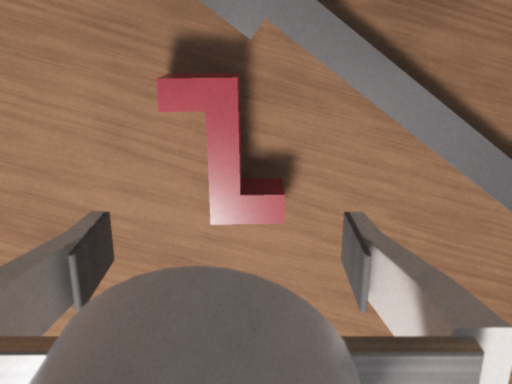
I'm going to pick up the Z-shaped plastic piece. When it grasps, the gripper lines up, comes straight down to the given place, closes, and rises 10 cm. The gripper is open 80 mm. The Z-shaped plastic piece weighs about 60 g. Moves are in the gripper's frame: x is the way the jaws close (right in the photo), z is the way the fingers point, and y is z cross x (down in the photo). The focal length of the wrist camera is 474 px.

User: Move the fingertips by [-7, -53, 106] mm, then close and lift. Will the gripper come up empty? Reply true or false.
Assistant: true

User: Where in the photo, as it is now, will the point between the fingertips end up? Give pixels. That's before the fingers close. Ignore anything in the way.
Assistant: [224, 62]
